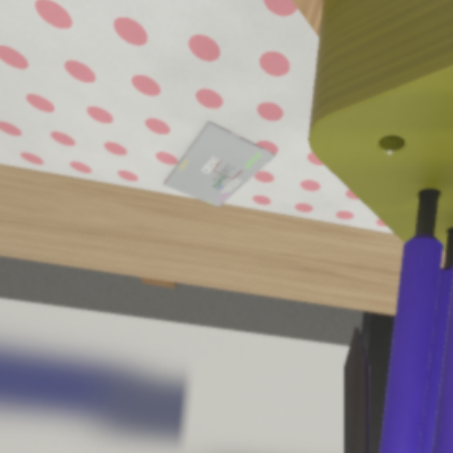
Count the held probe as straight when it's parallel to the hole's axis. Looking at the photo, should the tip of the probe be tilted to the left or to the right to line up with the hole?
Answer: To the right.
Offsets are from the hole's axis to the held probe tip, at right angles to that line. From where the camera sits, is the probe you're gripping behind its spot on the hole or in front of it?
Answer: In front
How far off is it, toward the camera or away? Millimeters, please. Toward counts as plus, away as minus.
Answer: +13.6 mm
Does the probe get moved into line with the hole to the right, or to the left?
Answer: right
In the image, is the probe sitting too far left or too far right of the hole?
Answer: Left
